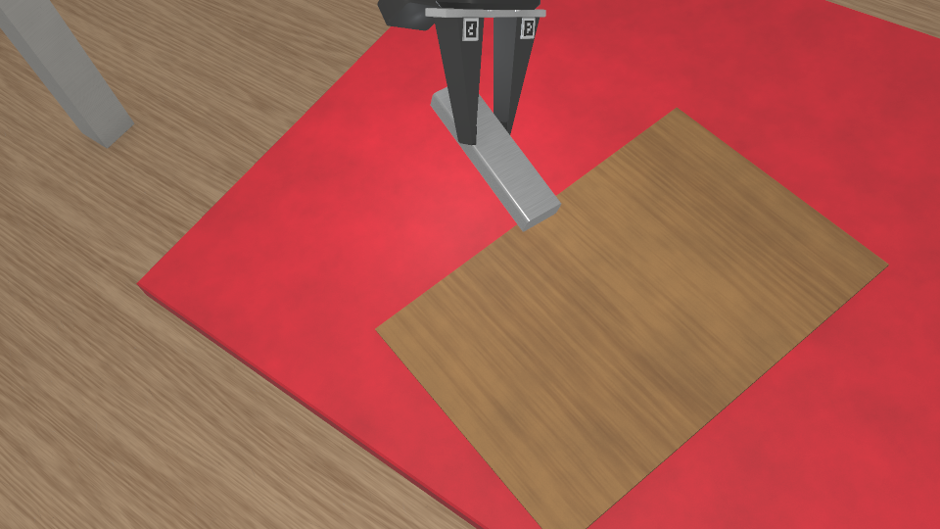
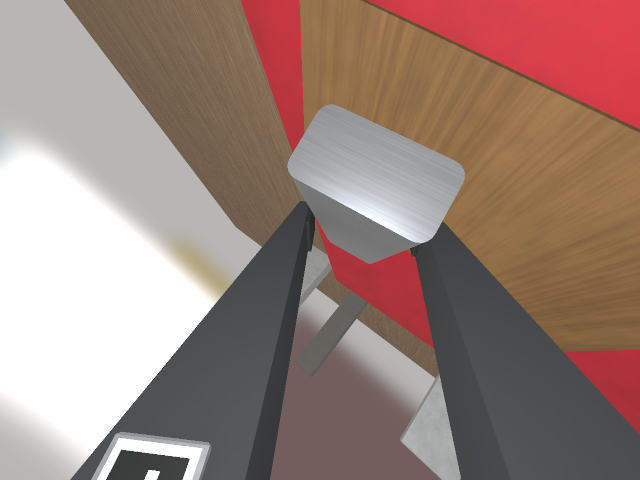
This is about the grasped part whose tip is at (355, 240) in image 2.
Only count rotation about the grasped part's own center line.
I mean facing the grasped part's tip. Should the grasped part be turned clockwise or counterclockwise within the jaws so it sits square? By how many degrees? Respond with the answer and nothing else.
27 degrees clockwise
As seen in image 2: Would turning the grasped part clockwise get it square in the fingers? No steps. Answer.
No
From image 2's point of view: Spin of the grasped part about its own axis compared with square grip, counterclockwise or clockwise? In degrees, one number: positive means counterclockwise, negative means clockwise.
-27
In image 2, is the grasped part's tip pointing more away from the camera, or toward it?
Away
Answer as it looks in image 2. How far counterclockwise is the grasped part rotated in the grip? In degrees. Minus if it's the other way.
-27
